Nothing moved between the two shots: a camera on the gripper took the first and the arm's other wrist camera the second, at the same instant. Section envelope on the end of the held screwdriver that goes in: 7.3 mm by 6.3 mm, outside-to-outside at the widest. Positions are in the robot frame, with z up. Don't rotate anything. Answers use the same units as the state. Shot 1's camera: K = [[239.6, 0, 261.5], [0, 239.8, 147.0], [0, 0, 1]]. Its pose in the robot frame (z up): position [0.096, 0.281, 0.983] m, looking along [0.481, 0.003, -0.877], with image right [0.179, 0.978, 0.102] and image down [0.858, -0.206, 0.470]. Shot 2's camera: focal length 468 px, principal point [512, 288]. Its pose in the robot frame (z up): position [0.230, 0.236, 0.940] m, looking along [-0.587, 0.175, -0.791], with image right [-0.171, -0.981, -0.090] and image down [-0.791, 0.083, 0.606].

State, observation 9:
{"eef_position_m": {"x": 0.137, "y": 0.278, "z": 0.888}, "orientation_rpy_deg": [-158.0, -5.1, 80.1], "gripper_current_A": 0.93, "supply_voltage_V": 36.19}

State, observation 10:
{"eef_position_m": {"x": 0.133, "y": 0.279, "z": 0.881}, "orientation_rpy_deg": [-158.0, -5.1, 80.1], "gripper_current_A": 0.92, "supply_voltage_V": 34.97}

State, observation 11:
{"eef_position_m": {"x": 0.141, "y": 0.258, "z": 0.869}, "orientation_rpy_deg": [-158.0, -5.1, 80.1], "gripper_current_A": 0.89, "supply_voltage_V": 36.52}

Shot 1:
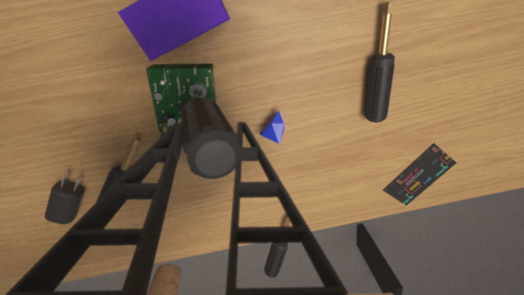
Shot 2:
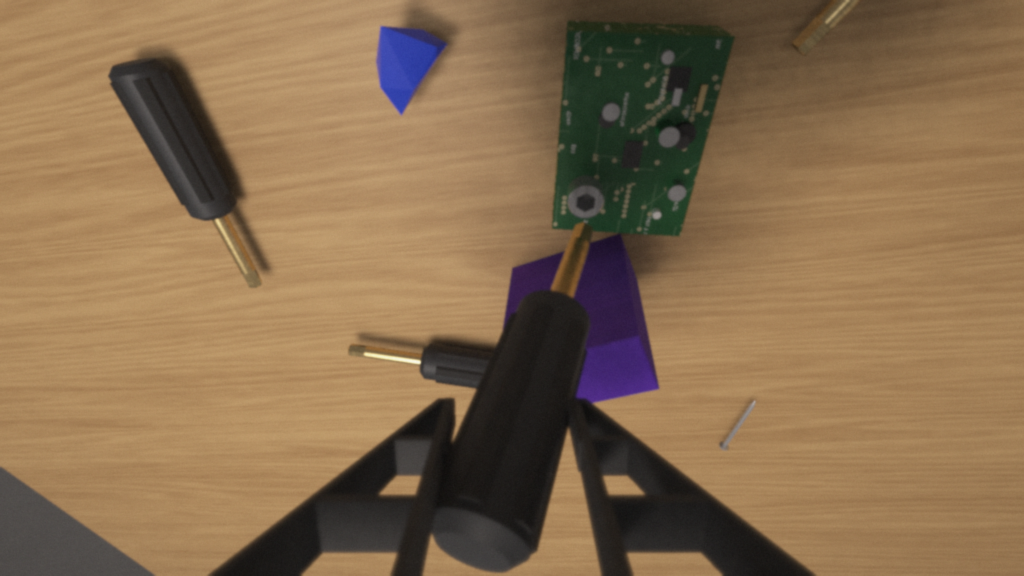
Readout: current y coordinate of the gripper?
0.258 m

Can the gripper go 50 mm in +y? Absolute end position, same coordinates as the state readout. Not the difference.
{"x": 0.141, "y": 0.308, "z": 0.869}
